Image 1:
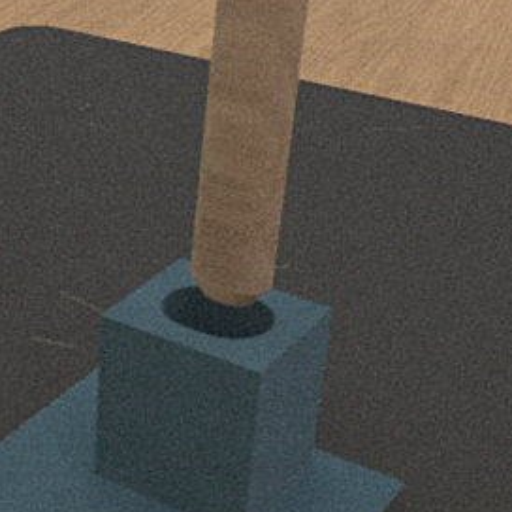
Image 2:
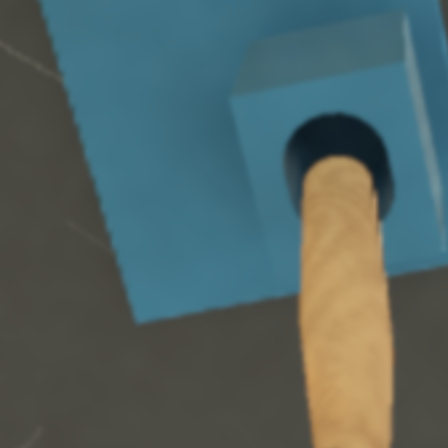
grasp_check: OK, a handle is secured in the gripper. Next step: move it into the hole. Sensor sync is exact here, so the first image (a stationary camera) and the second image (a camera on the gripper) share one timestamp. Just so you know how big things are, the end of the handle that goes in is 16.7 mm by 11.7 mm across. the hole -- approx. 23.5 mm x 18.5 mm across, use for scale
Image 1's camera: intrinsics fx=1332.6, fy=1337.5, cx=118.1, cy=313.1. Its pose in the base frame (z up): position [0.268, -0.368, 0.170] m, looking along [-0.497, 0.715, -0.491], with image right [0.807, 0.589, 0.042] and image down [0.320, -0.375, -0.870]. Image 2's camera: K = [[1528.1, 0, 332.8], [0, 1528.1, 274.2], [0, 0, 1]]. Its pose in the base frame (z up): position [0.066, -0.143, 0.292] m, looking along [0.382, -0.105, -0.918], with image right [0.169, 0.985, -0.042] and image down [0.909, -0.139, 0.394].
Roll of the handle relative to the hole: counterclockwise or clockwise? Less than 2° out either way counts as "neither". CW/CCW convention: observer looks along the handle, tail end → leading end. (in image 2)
neither
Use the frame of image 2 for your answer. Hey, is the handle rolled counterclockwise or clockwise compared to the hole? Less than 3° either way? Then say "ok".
ok
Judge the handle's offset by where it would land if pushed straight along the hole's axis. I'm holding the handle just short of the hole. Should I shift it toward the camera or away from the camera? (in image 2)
I should shift it toward the camera.
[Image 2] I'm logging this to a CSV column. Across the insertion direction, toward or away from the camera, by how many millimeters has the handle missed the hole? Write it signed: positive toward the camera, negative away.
-1.9
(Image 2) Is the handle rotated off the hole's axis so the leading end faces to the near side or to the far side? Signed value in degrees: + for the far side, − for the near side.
1.4
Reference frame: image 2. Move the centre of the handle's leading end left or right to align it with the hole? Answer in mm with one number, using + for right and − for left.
-0.7
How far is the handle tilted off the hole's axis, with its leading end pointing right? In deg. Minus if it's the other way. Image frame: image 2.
-2.8
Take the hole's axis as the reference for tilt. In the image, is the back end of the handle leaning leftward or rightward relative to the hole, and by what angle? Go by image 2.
Rightward, 2.8°
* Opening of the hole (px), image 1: (218, 311)
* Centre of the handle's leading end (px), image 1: (228, 296)
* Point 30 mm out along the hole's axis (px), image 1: (230, 171)
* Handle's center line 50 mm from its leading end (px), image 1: (257, 45)
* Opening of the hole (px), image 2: (338, 176)
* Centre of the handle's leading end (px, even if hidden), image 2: (340, 195)
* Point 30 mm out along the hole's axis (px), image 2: (331, 241)
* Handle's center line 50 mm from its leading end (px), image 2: (345, 311)
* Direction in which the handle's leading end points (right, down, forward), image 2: [-0.01, -0.38, 0.93]
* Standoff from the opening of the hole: 4.2 mm
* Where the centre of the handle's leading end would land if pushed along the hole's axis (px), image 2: (341, 187)
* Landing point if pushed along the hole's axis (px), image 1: (227, 314)
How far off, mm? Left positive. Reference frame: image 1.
-1.8 mm
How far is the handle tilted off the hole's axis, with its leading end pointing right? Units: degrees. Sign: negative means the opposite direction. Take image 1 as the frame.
-1.0
